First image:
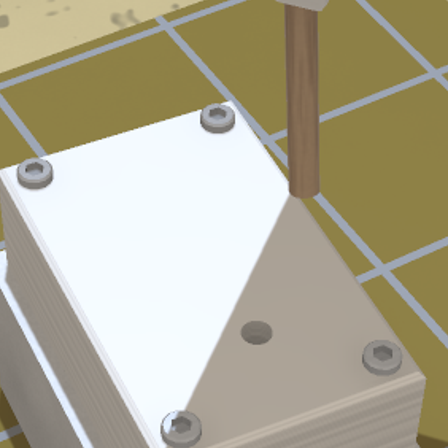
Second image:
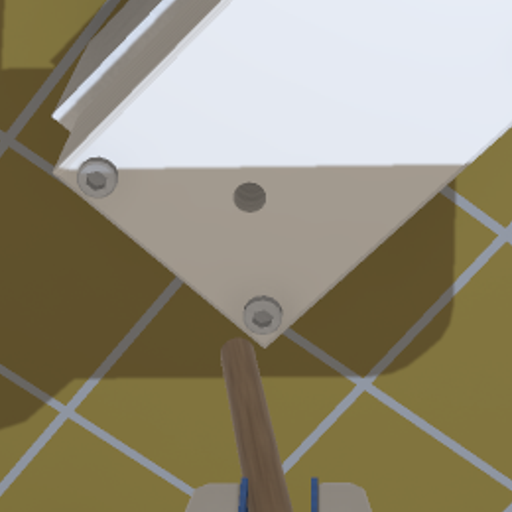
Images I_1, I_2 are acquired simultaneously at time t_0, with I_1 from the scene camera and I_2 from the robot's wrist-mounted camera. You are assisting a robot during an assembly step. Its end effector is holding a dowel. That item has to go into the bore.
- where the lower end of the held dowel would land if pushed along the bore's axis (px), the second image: (250, 233)
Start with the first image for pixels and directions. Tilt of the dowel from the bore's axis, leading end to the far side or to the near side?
near side
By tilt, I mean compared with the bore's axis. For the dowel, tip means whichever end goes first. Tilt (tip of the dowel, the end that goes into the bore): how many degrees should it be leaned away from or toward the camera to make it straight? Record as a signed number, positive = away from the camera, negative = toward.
11°
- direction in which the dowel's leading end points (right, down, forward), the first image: [0.04, 0.78, 0.62]
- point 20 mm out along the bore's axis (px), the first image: (260, 249)
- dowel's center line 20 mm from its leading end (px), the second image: (252, 425)
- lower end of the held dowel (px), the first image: (304, 189)
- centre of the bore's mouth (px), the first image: (256, 332)
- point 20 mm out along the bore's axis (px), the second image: (242, 257)
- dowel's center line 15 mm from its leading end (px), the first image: (302, 103)
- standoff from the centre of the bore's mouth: 35.6 mm
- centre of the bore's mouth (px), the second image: (249, 197)
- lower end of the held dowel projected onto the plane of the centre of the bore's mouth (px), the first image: (293, 343)
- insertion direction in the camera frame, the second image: [0.03, -0.35, 0.94]
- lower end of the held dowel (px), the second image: (237, 353)
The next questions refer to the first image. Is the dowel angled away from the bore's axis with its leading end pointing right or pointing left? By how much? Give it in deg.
4 deg right
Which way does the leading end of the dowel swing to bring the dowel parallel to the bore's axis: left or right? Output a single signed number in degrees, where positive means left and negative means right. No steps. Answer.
+4
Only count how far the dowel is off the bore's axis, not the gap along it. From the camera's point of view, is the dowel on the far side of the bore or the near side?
The near side
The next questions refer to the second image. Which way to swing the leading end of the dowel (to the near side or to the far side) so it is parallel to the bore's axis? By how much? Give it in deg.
8 deg to the near side
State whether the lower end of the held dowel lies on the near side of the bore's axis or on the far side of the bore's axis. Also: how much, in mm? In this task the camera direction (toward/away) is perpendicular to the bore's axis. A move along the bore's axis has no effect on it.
6.4 mm to the far side
